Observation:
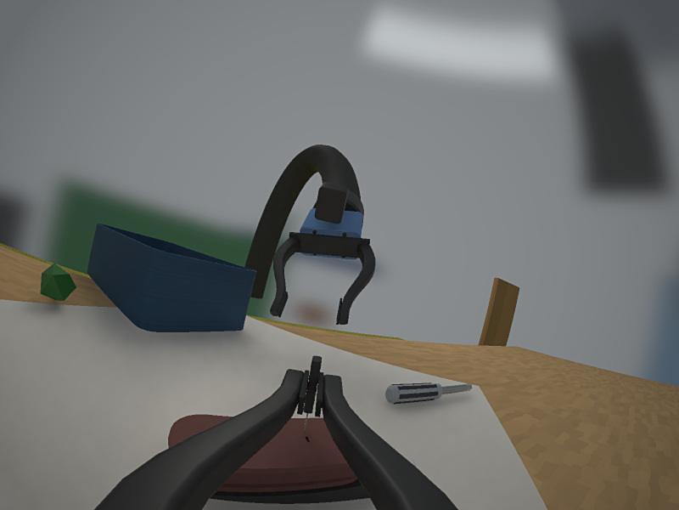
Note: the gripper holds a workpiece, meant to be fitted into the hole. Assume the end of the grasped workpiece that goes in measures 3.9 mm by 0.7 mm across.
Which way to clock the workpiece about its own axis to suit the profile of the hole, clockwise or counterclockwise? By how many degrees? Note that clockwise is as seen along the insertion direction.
Hard to tell from this view: probably between 11° clockwise and 36° counterclockwise. A closer look or another angle would help.

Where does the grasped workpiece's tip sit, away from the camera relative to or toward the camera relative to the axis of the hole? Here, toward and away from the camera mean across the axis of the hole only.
away

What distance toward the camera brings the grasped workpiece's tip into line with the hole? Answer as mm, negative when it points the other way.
6.6

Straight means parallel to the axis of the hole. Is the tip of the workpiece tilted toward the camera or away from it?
away

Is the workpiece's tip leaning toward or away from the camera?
It's leaning away from the camera.

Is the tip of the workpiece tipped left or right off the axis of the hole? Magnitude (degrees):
2° left

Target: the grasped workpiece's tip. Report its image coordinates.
(304, 427)

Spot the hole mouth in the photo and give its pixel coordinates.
(307, 439)

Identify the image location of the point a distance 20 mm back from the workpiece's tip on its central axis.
(311, 391)

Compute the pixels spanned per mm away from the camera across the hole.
1.3

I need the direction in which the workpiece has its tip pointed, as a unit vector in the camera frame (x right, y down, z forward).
[-0.18, 0.98, 0.06]

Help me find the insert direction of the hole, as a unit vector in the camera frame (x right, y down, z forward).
[-0.14, 0.99, -0.03]

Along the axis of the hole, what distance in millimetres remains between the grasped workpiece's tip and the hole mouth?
1.7 mm

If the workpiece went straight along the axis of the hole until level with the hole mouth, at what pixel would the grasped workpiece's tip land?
(304, 430)
